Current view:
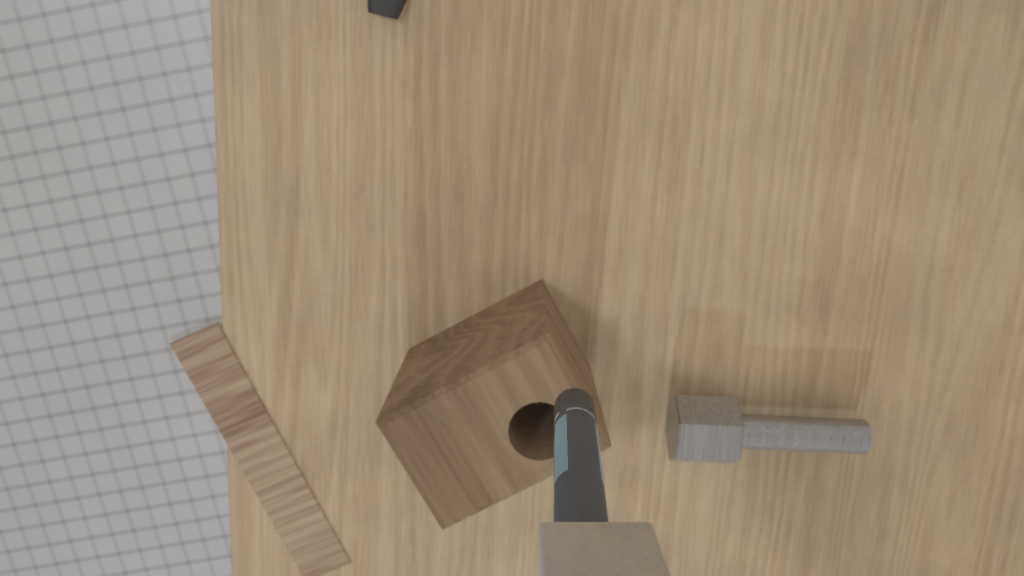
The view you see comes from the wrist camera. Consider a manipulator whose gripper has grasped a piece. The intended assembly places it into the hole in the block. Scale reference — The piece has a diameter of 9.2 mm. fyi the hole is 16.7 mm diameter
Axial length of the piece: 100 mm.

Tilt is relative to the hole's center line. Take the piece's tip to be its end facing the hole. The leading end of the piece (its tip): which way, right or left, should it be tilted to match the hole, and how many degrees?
Left, 3°

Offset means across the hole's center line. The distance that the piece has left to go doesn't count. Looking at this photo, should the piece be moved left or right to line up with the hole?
It should be moved left.

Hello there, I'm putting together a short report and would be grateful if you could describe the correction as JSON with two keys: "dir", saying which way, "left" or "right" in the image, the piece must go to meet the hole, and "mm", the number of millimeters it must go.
{"dir": "left", "mm": 9.3}

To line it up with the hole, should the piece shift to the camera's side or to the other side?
the other side

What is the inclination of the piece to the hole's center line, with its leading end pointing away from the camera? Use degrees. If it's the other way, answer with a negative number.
-1

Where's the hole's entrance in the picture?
(539, 431)

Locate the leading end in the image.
(574, 405)

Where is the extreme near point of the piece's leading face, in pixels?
(572, 390)

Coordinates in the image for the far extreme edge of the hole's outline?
(542, 460)

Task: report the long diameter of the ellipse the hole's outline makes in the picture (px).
63

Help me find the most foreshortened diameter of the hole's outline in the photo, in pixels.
58

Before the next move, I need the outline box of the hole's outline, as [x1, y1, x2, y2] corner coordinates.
[508, 402, 570, 460]

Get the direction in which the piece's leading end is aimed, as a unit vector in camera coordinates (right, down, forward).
[0.06, -0.25, 0.97]

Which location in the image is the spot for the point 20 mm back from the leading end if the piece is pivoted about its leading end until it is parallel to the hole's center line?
(581, 441)

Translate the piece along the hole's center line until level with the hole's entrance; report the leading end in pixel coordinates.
(568, 370)
